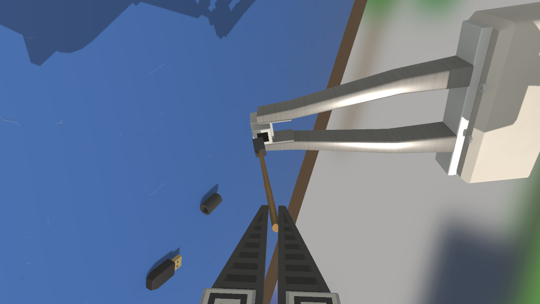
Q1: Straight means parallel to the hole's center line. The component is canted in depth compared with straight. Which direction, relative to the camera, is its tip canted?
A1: Toward the camera
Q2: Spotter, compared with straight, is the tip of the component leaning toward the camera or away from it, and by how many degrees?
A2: Toward the camera, 15°
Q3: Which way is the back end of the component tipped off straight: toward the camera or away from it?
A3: The back end is tipped away from the camera.
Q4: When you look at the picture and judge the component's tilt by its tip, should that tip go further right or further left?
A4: The tip should go further right.
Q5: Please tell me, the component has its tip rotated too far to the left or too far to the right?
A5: Too far to the left.
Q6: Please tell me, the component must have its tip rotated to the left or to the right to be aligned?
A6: To the right.
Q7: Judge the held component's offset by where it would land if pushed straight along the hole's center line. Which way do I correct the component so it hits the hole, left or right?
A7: right
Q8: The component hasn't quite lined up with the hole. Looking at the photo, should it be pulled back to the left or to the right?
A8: It should be pulled back to the right.
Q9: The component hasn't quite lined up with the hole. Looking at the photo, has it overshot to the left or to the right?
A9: It has overshot to the left.
